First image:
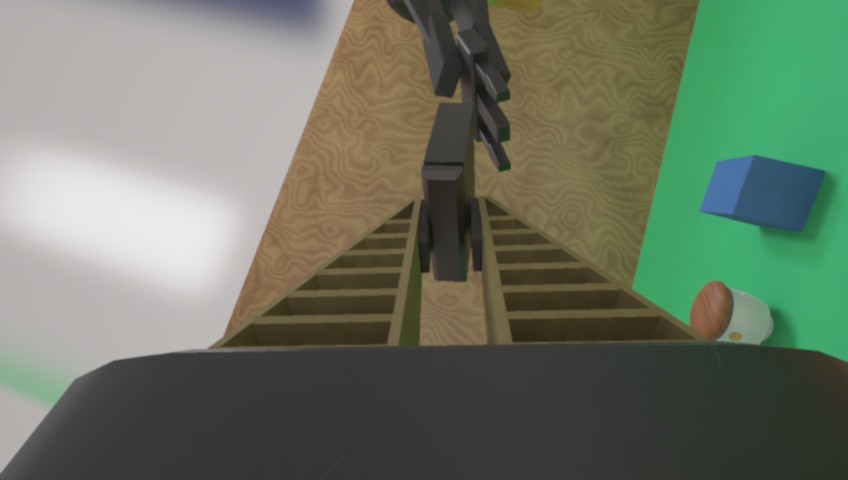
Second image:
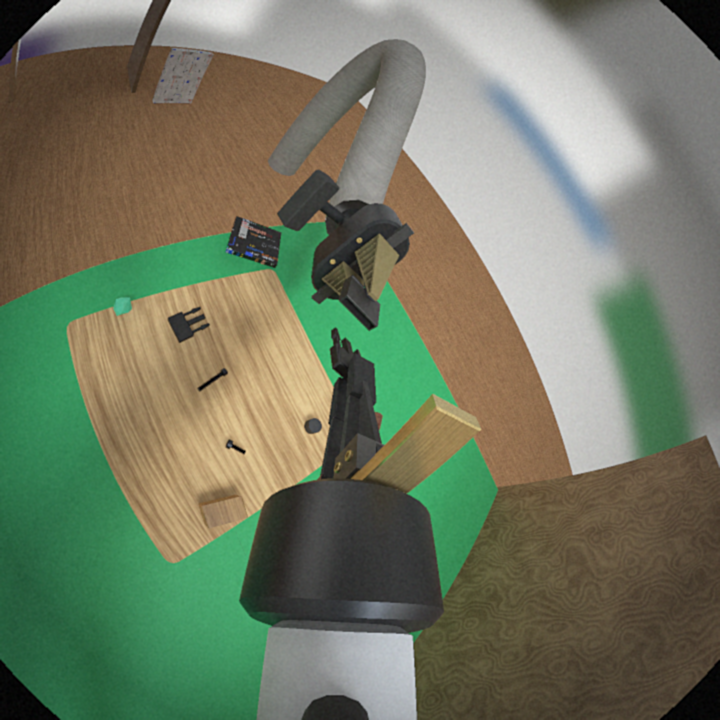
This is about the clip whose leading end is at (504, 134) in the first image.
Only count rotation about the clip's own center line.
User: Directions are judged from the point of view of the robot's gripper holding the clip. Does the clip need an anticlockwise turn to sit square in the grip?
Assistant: yes

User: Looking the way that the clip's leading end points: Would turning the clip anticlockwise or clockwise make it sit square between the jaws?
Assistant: anticlockwise

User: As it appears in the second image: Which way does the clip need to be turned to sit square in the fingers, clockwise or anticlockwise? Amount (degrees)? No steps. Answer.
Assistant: anticlockwise, 21°

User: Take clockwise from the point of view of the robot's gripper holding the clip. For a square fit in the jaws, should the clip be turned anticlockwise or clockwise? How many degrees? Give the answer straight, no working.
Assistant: anticlockwise, 21°
